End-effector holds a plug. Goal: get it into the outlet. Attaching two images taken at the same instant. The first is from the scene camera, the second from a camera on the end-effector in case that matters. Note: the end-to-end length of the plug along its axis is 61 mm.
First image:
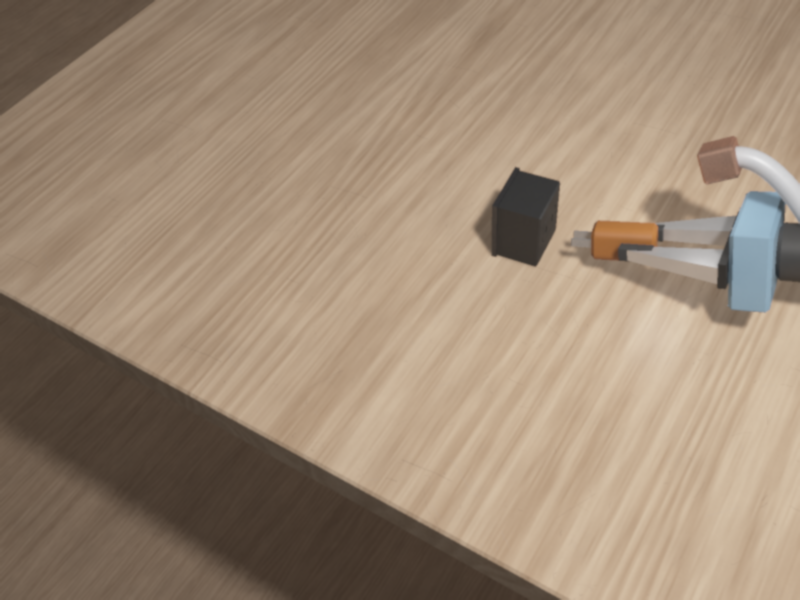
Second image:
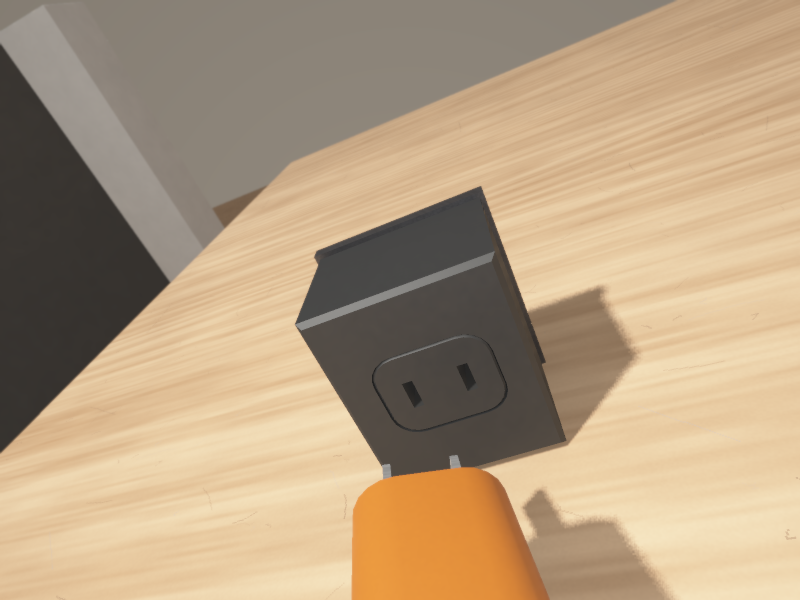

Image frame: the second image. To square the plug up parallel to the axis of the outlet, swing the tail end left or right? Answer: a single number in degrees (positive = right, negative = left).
-7
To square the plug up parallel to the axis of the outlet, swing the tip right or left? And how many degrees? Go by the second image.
Right, 7 deg
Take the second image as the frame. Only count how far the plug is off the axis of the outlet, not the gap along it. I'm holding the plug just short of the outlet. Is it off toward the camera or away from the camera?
It's off away from the camera.
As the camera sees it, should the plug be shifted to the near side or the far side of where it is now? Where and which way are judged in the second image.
the near side
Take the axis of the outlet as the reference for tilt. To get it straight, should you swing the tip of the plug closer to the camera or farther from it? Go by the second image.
closer
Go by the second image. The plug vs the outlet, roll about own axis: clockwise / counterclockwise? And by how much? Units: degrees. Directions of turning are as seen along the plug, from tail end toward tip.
Clockwise, 18 deg
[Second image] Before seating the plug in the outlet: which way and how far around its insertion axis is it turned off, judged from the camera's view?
clockwise 18°
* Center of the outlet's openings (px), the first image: (549, 223)
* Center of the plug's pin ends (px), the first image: (572, 238)
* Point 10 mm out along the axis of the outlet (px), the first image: (561, 227)
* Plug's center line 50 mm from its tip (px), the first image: (640, 242)
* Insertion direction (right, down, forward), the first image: [-0.89, -0.30, 0.33]
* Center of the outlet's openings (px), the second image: (440, 386)
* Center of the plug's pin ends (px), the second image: (421, 472)
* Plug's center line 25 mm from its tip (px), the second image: (440, 577)
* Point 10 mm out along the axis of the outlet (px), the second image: (441, 417)
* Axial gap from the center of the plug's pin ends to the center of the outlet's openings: 20.6 mm
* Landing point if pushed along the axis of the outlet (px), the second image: (421, 402)
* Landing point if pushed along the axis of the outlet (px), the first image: (546, 230)
